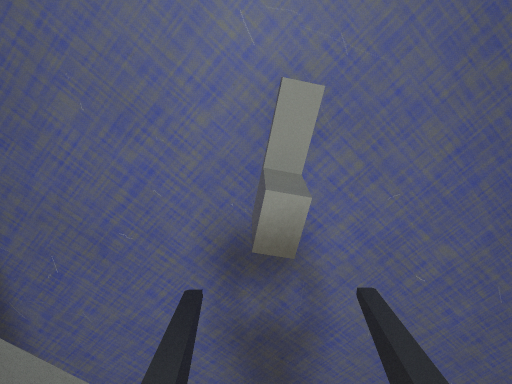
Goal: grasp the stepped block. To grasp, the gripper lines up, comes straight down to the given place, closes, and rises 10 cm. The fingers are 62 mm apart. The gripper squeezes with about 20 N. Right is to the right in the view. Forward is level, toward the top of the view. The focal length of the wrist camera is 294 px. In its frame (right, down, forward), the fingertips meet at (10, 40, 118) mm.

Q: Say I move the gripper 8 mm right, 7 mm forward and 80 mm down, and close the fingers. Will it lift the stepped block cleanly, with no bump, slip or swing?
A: Yes

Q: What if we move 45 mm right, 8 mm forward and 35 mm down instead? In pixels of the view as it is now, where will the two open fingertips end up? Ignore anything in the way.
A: (301, 230) and (424, 228)

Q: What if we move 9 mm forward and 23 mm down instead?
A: (209, 241) and (342, 240)

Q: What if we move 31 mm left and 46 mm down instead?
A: (159, 233) and (272, 232)

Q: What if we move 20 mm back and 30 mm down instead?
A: (214, 282) and (333, 280)
